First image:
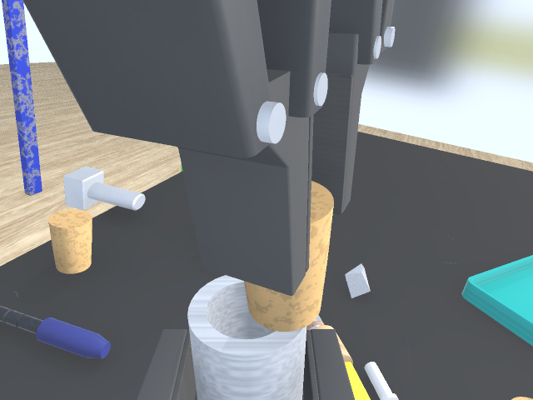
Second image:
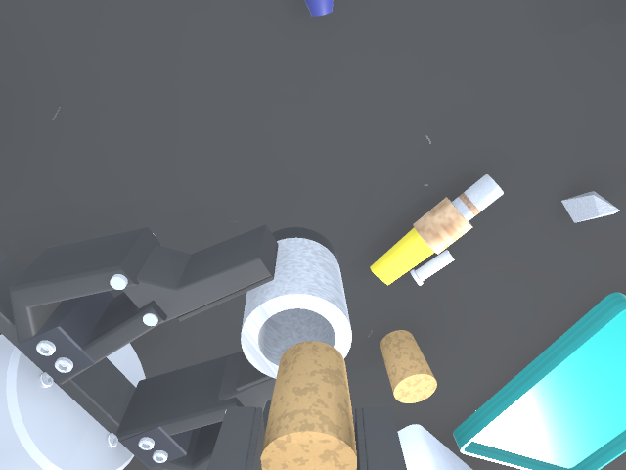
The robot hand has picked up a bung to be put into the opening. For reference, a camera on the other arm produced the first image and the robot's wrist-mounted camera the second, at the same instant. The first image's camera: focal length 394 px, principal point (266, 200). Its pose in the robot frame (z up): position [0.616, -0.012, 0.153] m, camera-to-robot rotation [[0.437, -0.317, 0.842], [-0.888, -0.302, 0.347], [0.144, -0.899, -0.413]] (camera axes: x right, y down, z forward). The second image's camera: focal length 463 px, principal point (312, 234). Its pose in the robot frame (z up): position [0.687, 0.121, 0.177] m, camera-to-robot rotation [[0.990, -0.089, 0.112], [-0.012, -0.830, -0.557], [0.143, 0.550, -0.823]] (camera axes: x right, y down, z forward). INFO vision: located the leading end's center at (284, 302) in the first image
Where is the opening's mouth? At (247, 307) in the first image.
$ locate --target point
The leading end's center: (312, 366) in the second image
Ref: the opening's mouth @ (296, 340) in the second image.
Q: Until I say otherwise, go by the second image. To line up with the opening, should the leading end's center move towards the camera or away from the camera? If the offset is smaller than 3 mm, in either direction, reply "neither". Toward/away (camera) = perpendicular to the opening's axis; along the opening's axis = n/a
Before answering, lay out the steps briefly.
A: The second image: leading end at (312, 366), opening at (296, 340)
The first image: leading end at (284, 302), opening at (247, 307)
Let g be the gap along the axis, d the offset away from the second image's camera, and s the offset to the right in the second image
s ≈ 4.3 mm
In the second image it looks 7.8 mm out along the axis: 0.64 g + 0.77 d - 0.02 s = 7.8
In the first image it looks 0.9 mm out along the axis: 0.74 g - 0.33 d + 0.58 s = 0.9
Solving: g = 1.8 mm, d = 8.8 mm
Answer: towards

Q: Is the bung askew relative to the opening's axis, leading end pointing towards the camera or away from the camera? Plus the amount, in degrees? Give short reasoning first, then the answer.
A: Leading end at (312, 366)
30 mm back along its center line: (309, 456)
If it were straight, that would be at (318, 456)
The difference has a component of 0.0 px away from the camera
At about 2.81 px/mm, that's 0.0 / 2.81 = 0.0 mm
Its back end leans asin(0.0 / 30) = 0° that way
Answer: 0 degrees

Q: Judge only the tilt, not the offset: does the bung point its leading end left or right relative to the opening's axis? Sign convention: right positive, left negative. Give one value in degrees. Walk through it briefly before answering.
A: Leading end at (312, 366)
30 mm back along its center line: (309, 456)
If it were straight, that would be at (318, 456)
The difference has a component of 8.8 px left
At about 4.19 px/mm, that's 8.8 / 4.19 = 2.1 mm
Its back end leans asin(2.1 / 30) = 4° that way, so its leading end points right
Answer: 4

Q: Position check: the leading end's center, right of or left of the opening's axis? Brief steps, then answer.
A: Leading end at (312, 366), opening at (296, 340)
Gap along the axis ≈ 1.8 mm
Pushed straight in, it lands at (312, 362)
Its miss has a component of 14.5 px right
Scale that way ≈ 3.39 px/mm
Offset = 14.5 / 3.39 = 4.3 mm
Answer: right
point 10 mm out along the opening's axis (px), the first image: (247, 278)
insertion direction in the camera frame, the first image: [0.00, 0.89, 0.45]
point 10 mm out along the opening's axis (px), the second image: (297, 364)
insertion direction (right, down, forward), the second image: [-0.05, -0.46, 0.89]
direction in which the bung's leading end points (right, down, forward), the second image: [0.02, -0.46, 0.89]
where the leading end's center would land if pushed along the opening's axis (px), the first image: (284, 308)

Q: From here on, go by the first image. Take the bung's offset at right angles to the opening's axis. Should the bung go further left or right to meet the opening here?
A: left
